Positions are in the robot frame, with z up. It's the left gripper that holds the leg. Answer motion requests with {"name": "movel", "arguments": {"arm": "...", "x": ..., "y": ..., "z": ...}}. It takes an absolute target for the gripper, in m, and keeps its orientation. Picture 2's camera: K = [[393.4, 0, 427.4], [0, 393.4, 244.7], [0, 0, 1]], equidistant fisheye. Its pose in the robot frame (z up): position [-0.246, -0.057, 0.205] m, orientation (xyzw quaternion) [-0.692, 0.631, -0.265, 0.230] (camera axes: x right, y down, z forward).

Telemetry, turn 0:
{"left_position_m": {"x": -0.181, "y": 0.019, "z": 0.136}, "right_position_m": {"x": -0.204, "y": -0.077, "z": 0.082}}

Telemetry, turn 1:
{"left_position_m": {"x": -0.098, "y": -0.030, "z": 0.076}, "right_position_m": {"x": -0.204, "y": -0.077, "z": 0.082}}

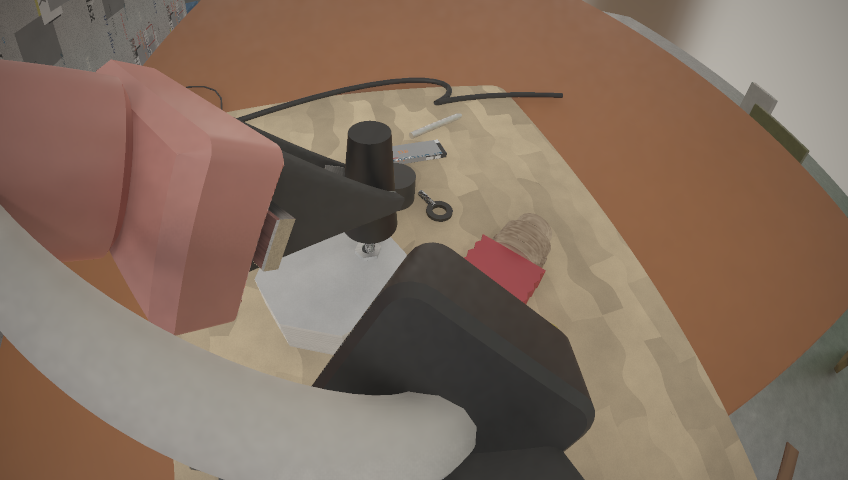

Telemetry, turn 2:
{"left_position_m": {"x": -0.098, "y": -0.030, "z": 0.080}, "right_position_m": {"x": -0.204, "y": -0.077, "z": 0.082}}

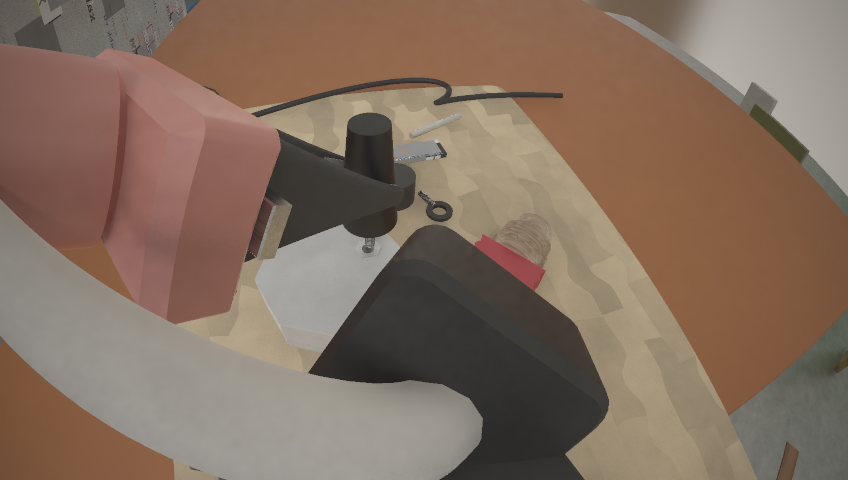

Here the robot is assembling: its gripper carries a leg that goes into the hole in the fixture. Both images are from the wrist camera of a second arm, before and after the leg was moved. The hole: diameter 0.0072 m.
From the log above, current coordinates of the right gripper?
{"x": -0.204, "y": -0.077, "z": 0.082}
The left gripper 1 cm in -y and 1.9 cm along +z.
{"name": "movel", "arguments": {"arm": "left", "x": -0.098, "y": -0.040, "z": 0.099}}
